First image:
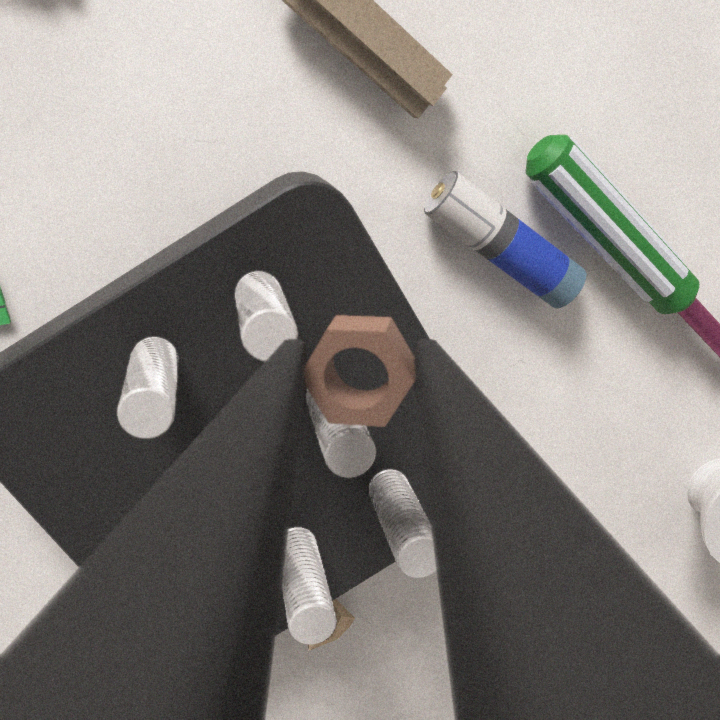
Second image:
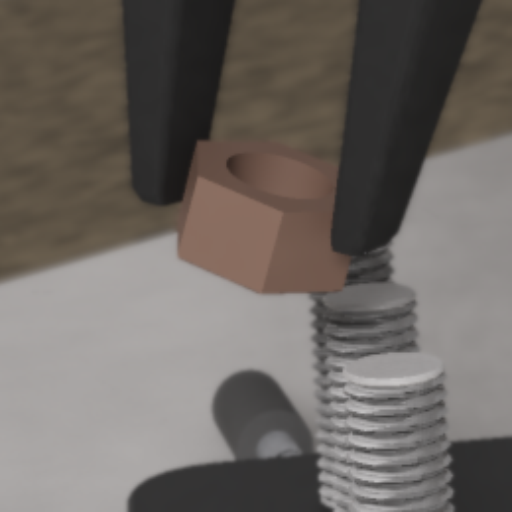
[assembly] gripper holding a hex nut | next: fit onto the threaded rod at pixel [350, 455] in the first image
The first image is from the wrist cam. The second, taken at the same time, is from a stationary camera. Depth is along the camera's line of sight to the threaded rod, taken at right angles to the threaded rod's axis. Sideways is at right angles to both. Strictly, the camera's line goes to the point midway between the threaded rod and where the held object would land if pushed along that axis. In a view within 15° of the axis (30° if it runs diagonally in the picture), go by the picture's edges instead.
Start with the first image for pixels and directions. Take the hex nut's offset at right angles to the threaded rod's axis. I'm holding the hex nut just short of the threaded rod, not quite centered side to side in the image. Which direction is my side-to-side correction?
Leftward.

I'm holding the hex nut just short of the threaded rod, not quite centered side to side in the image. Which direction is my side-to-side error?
Rightward.

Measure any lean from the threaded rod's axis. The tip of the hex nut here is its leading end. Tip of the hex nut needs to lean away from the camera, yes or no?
No

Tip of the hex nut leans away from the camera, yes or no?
Yes

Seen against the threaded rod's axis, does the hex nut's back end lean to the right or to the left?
left

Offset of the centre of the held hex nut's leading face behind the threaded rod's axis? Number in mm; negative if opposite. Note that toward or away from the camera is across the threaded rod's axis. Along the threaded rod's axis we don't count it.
-23.8

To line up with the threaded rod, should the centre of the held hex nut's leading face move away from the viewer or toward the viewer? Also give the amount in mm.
away, 23.8 mm
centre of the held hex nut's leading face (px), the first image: (364, 361)
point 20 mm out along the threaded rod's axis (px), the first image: (368, 498)
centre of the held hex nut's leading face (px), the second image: (258, 256)
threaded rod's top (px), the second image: (369, 293)
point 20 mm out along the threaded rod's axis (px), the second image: (360, 133)
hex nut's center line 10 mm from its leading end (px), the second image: (279, 177)
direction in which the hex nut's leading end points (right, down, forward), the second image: [-0.26, 0.94, 0.20]
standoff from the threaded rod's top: 10.8 mm
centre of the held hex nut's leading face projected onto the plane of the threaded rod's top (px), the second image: (263, 348)
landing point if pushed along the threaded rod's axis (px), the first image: (354, 345)

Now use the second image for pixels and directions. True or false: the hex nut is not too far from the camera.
True

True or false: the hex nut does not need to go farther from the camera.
False
